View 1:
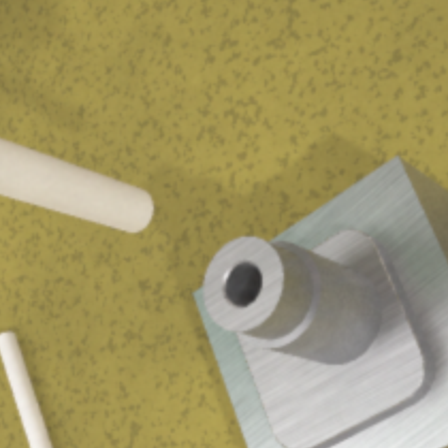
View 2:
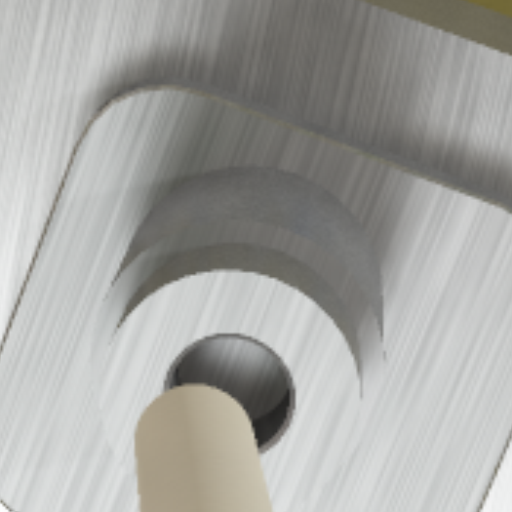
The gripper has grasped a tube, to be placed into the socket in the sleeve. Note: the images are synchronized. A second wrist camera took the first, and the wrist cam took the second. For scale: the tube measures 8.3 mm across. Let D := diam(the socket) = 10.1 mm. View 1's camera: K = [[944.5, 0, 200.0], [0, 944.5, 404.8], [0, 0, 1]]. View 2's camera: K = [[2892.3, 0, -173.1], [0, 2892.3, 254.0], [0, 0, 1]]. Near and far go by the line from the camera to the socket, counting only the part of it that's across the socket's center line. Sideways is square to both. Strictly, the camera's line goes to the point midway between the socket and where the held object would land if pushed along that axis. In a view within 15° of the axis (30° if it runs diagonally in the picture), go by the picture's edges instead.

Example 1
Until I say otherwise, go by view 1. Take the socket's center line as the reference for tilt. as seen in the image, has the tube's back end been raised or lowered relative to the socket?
it's been lowered.

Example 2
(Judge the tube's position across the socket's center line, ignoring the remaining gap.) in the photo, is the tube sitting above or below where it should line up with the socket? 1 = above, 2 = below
1

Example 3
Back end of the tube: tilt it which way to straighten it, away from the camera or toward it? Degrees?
Away from the camera, 5°

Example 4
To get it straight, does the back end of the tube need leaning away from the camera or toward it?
Away from the camera

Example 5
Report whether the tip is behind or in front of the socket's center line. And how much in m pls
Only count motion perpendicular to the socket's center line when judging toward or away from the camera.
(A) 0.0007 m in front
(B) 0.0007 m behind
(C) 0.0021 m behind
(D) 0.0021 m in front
D
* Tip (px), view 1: (135, 210)
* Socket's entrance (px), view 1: (242, 283)
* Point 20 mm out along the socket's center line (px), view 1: (189, 265)
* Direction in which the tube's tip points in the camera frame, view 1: [0.54, 0.02, 0.84]
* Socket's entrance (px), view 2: (228, 397)
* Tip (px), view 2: (194, 442)
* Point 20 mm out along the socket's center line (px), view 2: (216, 456)
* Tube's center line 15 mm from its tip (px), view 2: (203, 500)
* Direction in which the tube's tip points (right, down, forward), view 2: [0.08, -0.18, 0.98]
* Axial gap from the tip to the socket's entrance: 0.0431 m
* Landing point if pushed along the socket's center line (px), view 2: (224, 318)
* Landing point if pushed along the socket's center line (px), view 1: (259, 259)

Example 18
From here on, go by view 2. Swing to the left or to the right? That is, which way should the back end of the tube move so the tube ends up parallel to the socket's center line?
Left

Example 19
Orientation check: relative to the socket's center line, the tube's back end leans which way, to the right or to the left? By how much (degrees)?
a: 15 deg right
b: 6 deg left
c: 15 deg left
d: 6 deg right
d

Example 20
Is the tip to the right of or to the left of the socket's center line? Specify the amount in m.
Left, 0.0005 m

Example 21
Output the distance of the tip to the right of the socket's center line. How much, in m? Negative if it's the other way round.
-0.0005
